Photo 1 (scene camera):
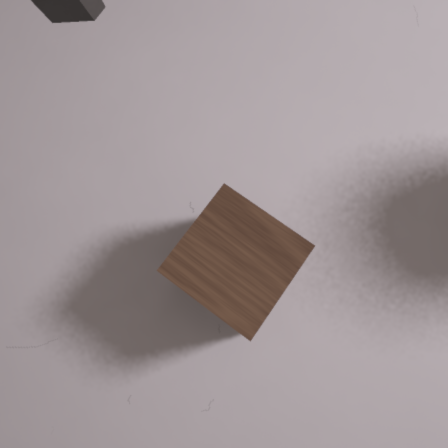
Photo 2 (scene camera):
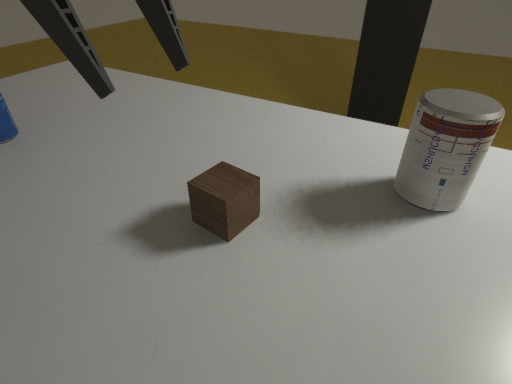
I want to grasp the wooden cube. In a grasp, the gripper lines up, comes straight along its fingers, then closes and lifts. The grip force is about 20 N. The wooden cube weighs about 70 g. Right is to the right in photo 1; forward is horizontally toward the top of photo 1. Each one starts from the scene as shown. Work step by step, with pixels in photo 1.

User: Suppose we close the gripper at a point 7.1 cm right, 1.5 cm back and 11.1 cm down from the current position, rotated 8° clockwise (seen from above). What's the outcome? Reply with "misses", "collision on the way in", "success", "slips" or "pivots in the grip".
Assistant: Open fingertips: [223, 358] and [317, 231]
Their height above the table: 3.1 cm
Way in: clear.
The fingers overlap it by 2.6 cm from their tips.
Width at the pads: 4.9 cm
Once gripped, the pads press on it head-on.
Weight: about 70 g
Center of mass: [235, 265]
The pads can hold that.
Answer: success

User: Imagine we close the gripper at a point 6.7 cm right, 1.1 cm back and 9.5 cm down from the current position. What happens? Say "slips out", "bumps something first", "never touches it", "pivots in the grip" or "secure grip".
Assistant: Open fingertips: [222, 361] and [307, 209]
Their height above the table: 4.7 cm
Way in: clear.
The fingers overlap it by 0.7 cm from their tips.
Width at the pads: 4.9 cm
Once gripped, the pads press on it about 10° from head-on.
Weight: about 70 g
Center of mass: [235, 265]
The pads can hold that.
Answer: secure grip

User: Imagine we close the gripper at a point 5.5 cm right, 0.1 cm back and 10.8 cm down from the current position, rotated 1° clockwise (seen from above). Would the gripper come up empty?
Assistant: Open fingertips: [195, 333] and [277, 197]
Their height above the table: 3.4 cm
Way in: clear.
The fingers overlap it by 2.2 cm from their tips.
Width at the pads: 5.0 cm
Once gripped, the pads press on it head-on.
Weight: about 70 g
Center of mass: [235, 265]
The pads can hold that.
Answer: No.

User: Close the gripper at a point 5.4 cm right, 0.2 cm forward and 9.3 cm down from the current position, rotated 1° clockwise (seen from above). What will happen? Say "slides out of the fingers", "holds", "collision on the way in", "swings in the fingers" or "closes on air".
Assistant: Open fingertips: [188, 328] and [278, 181]
Their height above the table: 4.9 cm
Way in: clear.
The fingers overlap it by 0.5 cm from their tips.
Width at the pads: 4.9 cm
Once gripped, the pads press on it about 5° from head-on.
Weight: about 70 g
Center of mass: [235, 265]
The pads can hold that.
Answer: holds

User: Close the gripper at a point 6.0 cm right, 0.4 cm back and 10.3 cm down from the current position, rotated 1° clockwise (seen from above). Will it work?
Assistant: Open fingertips: [205, 341] and [289, 201]
Their height above the table: 3.9 cm
Way in: clear.
The fingers overlap it by 1.7 cm from their tips.
Width at the pads: 5.0 cm
Once gripped, the pads press on it about 5° from head-on.
Weight: about 70 g
Center of mass: [235, 265]
The pads can hold that.
Answer: Yes.
